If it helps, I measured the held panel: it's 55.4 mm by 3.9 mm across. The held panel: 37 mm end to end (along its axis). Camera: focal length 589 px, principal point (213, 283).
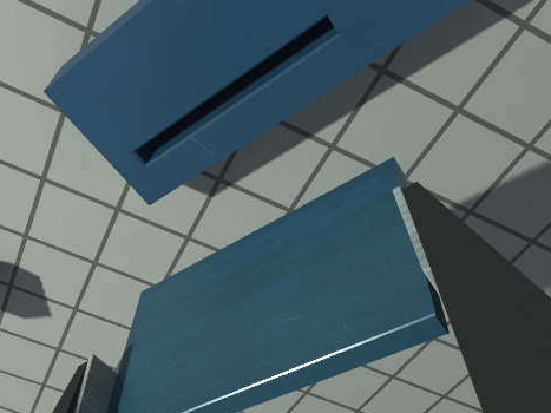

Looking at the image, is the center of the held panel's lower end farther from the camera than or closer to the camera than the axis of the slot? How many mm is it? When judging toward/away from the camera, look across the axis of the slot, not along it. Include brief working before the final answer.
Leading end at (258, 238), slot at (228, 98)
Gap along the axis ≈ 45.4 mm
Pushed straight in, it lands at (259, 129)
Its miss has a component of 30.5 px farther from the camera
Scale that way ≈ 3.95 px/mm
Offset = 30.5 / 3.95 = 7.7 mm
Final answer: 7.7 mm farther
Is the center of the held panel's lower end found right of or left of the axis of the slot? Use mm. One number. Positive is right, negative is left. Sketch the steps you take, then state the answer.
Leading end at (258, 238), slot at (228, 98)
Gap along the axis ≈ 45.4 mm
Pushed straight in, it lands at (259, 129)
Its miss has a component of 32.9 px right
Scale that way ≈ 4.16 px/mm
Offset = 32.9 / 4.16 = 7.9 mm
Final answer: 7.9
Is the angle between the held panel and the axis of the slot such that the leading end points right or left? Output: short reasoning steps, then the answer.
Leading end at (258, 238)
30 mm back along its center line: (250, 359)
If it were straight, that would be at (257, 358)
The difference has a component of 7.1 px left
At about 6.82 px/mm, that's 7.1 / 6.82 = 1.0 mm
Its back end leans asin(1.0 / 30) = 2° that way, so its leading end points right
Final answer: right
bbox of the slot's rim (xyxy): [134, 17, 338, 165]
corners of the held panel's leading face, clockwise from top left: (141, 291), (393, 155), (404, 173), (153, 303)
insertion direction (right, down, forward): [0.06, -0.64, 0.76]
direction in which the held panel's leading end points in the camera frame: [0.10, -0.65, 0.75]
